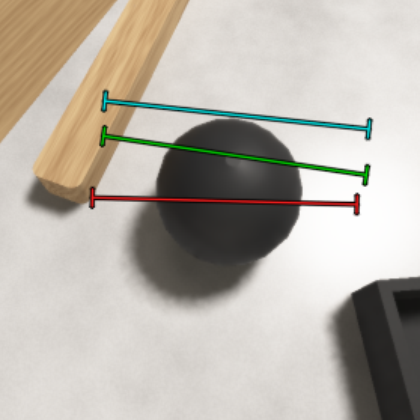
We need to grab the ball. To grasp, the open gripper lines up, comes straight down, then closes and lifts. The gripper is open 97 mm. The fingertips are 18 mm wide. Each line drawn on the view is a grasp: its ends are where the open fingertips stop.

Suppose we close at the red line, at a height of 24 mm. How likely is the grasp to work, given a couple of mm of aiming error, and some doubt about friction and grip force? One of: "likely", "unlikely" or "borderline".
likely
